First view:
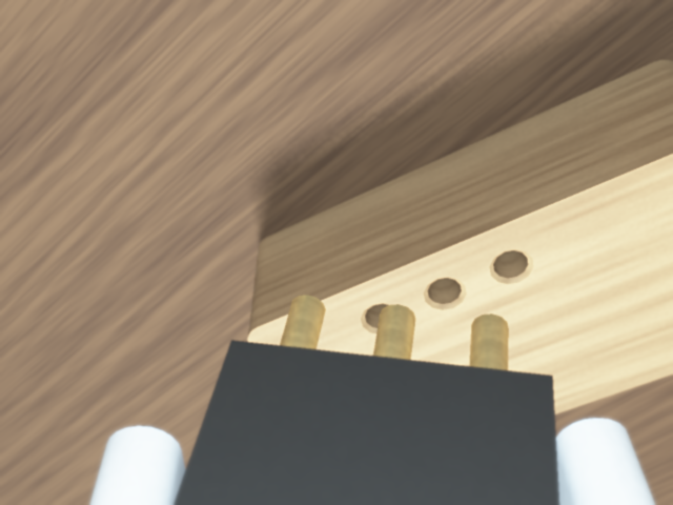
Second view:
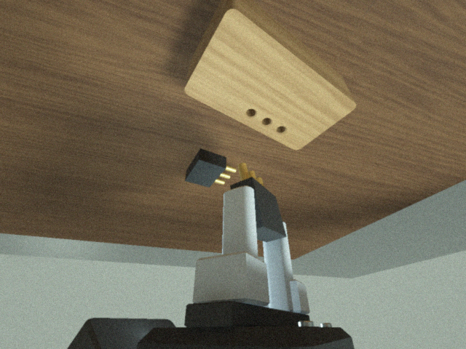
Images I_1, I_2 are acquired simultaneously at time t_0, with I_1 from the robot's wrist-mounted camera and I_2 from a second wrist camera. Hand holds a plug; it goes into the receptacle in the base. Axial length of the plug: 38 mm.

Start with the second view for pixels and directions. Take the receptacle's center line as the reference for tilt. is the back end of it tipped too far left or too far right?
right

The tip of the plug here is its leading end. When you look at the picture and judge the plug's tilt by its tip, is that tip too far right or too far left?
The tip is too far left.

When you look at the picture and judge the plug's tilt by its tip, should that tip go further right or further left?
The tip should go further right.

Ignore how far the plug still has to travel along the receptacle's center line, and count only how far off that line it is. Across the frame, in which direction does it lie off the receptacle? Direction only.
left

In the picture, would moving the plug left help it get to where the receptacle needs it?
No

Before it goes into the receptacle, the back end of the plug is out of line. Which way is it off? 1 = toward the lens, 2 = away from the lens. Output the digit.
2

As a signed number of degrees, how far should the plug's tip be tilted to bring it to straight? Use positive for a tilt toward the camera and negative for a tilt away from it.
-8°

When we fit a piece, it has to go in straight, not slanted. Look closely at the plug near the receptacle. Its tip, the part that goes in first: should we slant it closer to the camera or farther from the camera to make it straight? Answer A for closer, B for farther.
B

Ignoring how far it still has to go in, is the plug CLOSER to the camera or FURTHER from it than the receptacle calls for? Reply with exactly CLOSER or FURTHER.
FURTHER

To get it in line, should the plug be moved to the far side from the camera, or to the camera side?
To the camera side, 16 mm.

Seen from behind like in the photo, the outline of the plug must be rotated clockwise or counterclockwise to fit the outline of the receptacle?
counterclockwise

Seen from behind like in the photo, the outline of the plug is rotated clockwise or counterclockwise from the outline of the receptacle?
clockwise

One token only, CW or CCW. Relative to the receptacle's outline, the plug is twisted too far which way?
CW
